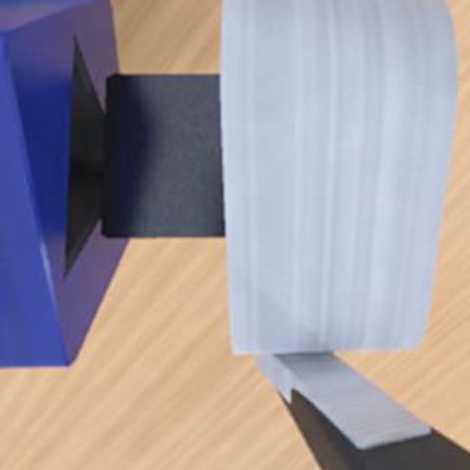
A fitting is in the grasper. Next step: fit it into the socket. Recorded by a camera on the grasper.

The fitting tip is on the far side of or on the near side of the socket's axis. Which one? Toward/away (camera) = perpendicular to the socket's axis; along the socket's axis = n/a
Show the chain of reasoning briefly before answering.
Tip at (116, 160), socket at (92, 162)
Gap along the axis ≈ 2.1 mm
Pushed straight in, it lands at (103, 160)
Its miss has a component of 10.7 px to the far side
Scale that way ≈ 1.99 px/mm
Offset = 10.7 / 1.99 = 5.4 mm
So: far side
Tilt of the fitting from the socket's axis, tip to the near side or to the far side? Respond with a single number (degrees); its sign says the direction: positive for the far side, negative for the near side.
0
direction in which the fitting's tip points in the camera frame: [-1.00, 0.00, -0.06]
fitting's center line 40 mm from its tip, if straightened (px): (354, 159)
